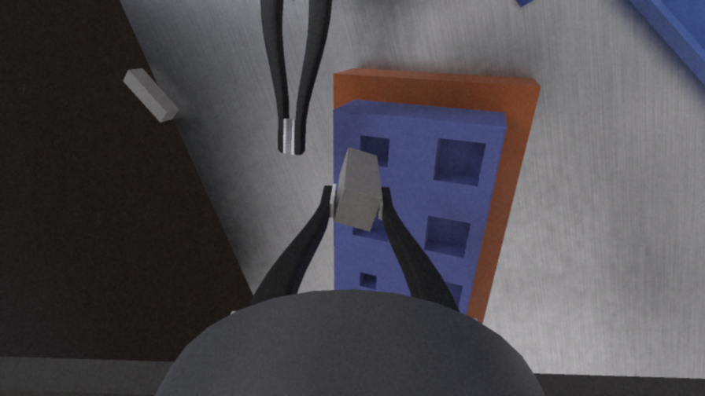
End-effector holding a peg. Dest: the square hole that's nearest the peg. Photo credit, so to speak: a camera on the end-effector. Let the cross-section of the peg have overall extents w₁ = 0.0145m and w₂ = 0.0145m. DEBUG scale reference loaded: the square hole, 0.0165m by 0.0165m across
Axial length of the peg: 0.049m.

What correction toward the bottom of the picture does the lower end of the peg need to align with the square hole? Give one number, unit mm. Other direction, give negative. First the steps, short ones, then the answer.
Tip at (358, 164), square hole at (374, 151)
Gap along the axis ≈ 25.4 mm
Pushed straight in, it lands at (373, 149)
Its miss has a component of 1.5 px toward the top of the picture
Scale that way ≈ 1.73 px/mm
Offset = 1.5 / 1.73 = 0.9 mm
Answer: 0.9

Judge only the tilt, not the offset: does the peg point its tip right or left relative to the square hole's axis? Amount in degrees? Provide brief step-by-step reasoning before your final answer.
Tip at (358, 164)
30 mm back along its center line: (357, 189)
If it were straight, that would be at (334, 187)
The difference has a component of 22.1 px right
At about 2.26 px/mm, that's 22.1 / 2.26 = 9.8 mm
Its back end leans asin(9.8 / 30) = 19° that way, so its tip points left
Answer: left, 19°

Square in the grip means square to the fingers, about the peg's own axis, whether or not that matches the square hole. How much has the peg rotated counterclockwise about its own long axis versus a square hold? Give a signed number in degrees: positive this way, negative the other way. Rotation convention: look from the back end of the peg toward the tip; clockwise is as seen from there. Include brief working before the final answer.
Across its tip, its midline runs from (343, 160) to (372, 168)
Square in the fingers, that would run from (343, 164) to (372, 165)
So it's rolled about 16° clockwise
Answer: -16

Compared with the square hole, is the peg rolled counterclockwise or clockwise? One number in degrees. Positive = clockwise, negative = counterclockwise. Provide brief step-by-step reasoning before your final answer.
Across its tip, its midline runs from (343, 160) to (372, 168)
Matched to the square hole, that would run from (343, 164) to (372, 165)
So it's rolled about 16° clockwise
Answer: 16
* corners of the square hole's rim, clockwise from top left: (360, 135), (389, 138), (387, 167), (359, 163)
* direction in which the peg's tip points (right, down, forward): [0.02, -0.43, 0.90]
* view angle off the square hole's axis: 24°
